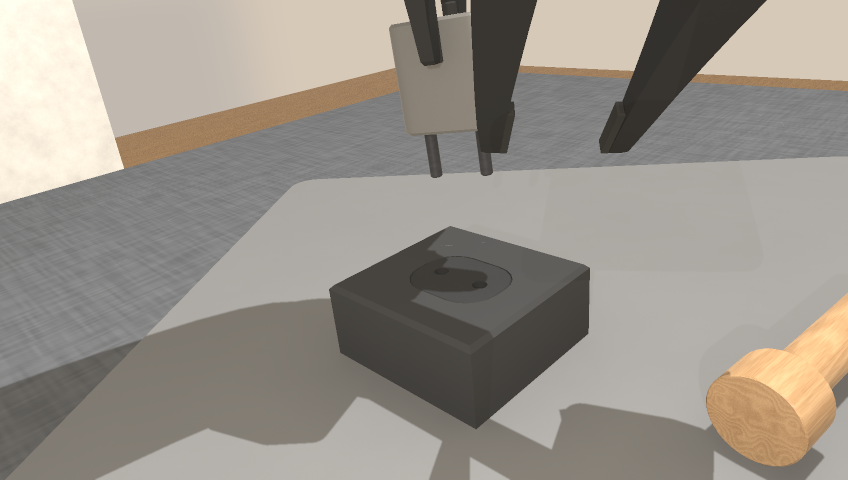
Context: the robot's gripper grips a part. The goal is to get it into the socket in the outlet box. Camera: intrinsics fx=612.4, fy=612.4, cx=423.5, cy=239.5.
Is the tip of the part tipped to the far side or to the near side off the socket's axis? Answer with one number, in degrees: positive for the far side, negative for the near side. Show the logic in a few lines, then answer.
If it were straight, the part would be seen about 71° from end-on
It's seen about 76° from end-on
Its tail end leans 76 - 71 = 5° to the far side, so its tip points to the near side
Answer: -5
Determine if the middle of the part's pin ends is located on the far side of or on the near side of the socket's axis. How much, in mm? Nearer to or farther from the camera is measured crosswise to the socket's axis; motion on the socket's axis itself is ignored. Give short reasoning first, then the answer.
Tip at (461, 175), socket at (460, 277)
Gap along the axis ≈ 39.2 mm
Pushed straight in, it lands at (468, 274)
Its miss has a component of 3.3 px to the far side
Scale that way ≈ 1.25 px/mm
Offset = 3.3 / 1.25 = 2.6 mm
Answer: Far side, 2.6 mm
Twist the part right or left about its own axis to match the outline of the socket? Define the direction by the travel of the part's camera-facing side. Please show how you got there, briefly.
Across its tip, its midline runs from (431, 176) to (492, 174)
Matched to the socket, that would run from (437, 173) to (486, 177)
So it's rolled about 21° right
Answer: Left
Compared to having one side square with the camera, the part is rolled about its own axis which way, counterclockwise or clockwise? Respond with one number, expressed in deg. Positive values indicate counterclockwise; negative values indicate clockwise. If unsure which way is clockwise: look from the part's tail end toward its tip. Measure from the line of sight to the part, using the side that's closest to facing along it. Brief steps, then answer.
Across its tip, its midline runs from (431, 176) to (492, 174)
Square to the camera, that would run from (428, 180) to (494, 170)
So it's rolled about 23° clockwise
Answer: -23
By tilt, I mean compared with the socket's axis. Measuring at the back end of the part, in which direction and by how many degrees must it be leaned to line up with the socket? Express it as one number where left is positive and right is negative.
-4°
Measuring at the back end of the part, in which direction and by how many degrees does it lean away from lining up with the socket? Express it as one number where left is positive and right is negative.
+4°
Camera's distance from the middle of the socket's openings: 23.0 cm
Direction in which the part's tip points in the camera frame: [0.15, 0.93, 0.34]
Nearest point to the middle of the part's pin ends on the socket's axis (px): (452, 178)
